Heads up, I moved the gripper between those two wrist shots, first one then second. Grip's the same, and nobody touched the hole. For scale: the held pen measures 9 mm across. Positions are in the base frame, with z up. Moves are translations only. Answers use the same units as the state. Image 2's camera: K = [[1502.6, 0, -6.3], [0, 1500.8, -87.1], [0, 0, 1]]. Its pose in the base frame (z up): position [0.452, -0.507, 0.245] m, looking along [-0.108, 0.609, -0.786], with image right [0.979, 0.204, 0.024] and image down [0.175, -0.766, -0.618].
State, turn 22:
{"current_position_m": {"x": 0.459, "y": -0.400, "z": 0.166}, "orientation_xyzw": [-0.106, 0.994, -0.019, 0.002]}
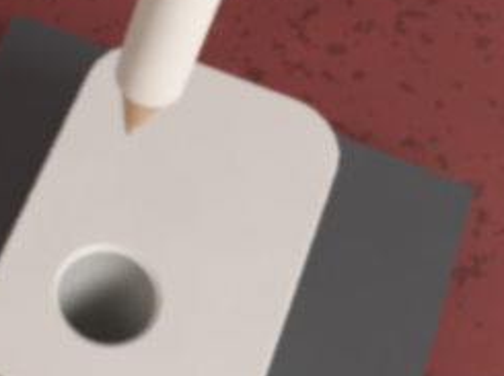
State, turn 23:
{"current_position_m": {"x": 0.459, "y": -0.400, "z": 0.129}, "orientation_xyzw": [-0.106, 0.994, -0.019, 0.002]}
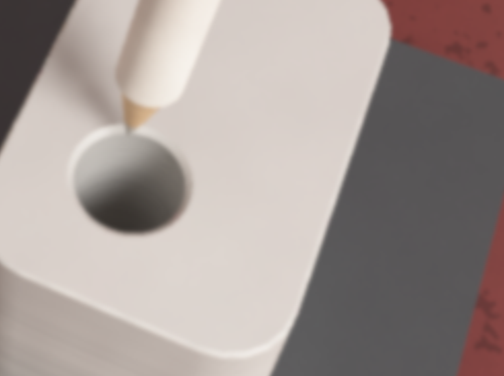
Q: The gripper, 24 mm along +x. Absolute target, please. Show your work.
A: Now at {"x": 0.459, "y": -0.400, "z": 0.129}
Move by {"x": 0.024, "y": 0.000, "z": 0.000}
x: 0.459 + 0.024 = 0.483
y: -0.400 + 0.000 = -0.400
z: 0.129 + 0.000 = 0.129
Final answer: {"x": 0.483, "y": -0.400, "z": 0.129}
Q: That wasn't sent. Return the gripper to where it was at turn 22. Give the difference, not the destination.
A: {"x": 0.000, "y": 0.000, "z": 0.037}
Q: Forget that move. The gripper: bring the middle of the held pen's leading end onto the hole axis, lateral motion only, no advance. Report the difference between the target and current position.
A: {"x": 0.001, "y": -0.006, "z": 0.000}
